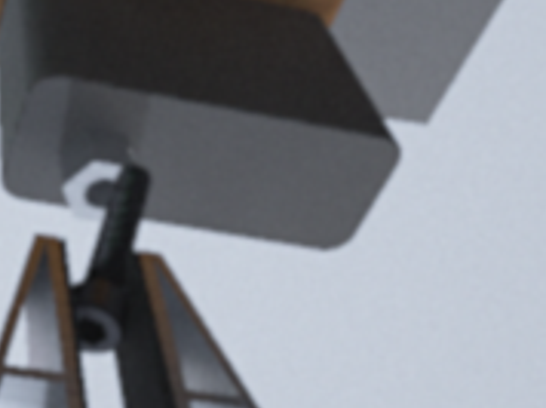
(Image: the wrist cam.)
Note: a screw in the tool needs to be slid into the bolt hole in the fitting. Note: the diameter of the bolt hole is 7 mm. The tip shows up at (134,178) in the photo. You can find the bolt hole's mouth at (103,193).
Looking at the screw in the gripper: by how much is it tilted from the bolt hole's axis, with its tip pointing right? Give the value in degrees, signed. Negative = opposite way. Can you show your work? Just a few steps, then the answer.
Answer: Tip at (134,178)
30 mm back along its center line: (100,295)
If it were straight, that would be at (164,310)
The difference has a component of 59.9 px left
At about 7.25 px/mm, that's 59.9 / 7.25 = 8.3 mm
Its tail end leans asin(8.3 / 30) = 16° that way, so its tip points right
Final answer: +16
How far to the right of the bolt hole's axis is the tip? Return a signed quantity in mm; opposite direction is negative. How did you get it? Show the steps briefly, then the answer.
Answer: Tip at (134,178), bolt hole at (103,193)
Gap along the axis ≈ 5.4 mm
Pushed straight in, it lands at (130,158)
Its miss has a component of 33.1 px right
Scale that way ≈ 5.91 px/mm
Offset = 33.1 / 5.91 = 5.6 mm
Final answer: +5.6
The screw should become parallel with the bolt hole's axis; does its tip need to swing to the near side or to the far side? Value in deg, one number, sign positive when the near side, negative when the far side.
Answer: +8
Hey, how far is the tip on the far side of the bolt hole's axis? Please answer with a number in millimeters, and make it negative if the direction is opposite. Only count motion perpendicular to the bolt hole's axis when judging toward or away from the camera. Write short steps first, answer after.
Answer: Tip at (134,178), bolt hole at (103,193)
Gap along the axis ≈ 5.4 mm
Pushed straight in, it lands at (130,158)
Its miss has a component of 29.9 px to the near side
Scale that way ≈ 4.59 px/mm
Offset = 29.9 / 4.59 = 6.5 mm
Final answer: -6.5
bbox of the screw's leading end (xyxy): [117, 162, 152, 192]
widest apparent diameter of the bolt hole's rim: 41 px
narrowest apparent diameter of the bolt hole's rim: 31 px
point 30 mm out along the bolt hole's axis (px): (126,320)
